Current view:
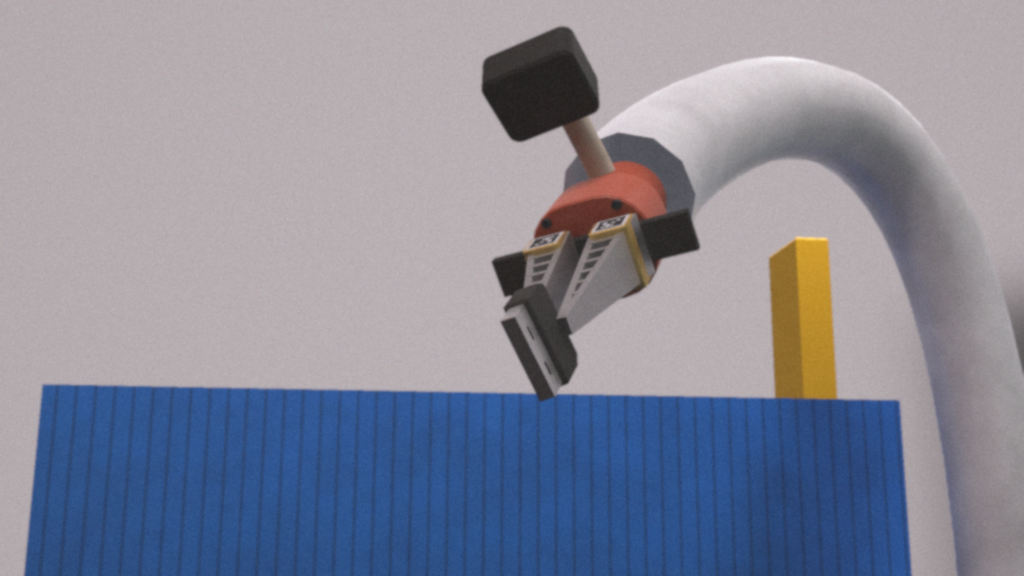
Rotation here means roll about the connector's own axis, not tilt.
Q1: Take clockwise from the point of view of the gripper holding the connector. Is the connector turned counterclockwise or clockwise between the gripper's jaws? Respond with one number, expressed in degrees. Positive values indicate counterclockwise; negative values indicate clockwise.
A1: -6
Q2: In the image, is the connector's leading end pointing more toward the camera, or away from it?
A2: Toward
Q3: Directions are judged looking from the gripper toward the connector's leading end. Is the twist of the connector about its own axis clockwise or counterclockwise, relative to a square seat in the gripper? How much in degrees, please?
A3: Clockwise, 6 degrees
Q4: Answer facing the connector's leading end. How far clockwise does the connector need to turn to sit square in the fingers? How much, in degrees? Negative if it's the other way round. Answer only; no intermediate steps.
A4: 6
